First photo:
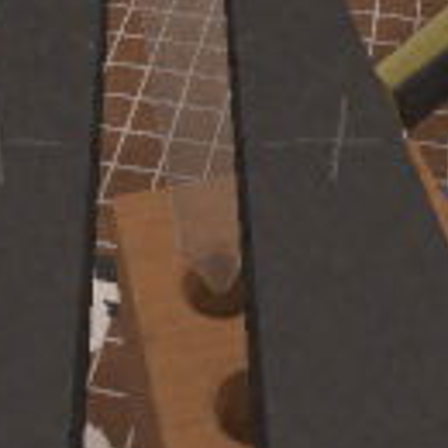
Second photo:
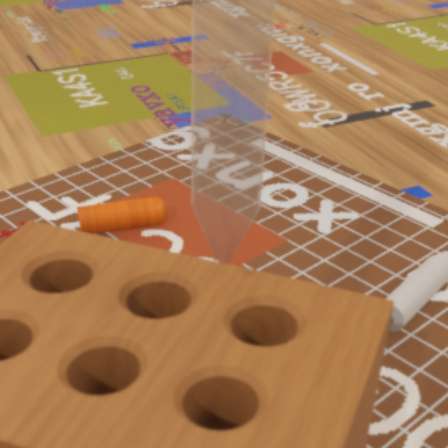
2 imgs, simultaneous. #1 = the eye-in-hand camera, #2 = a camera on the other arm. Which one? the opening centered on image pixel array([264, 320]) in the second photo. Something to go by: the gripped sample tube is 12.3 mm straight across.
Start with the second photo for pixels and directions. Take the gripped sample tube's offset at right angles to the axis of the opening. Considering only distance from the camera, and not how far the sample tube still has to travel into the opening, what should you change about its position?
Move it closer to the camera
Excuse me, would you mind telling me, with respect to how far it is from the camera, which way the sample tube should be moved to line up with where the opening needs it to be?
Nearer the camera
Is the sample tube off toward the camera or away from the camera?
away from the camera
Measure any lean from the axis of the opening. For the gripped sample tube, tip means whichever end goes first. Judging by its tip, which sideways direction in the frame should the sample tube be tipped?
Right
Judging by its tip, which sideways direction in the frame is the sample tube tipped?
Left
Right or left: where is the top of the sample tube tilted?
right
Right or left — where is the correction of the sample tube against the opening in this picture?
Right
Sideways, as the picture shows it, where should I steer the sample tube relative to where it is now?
Further right
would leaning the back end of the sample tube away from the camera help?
no
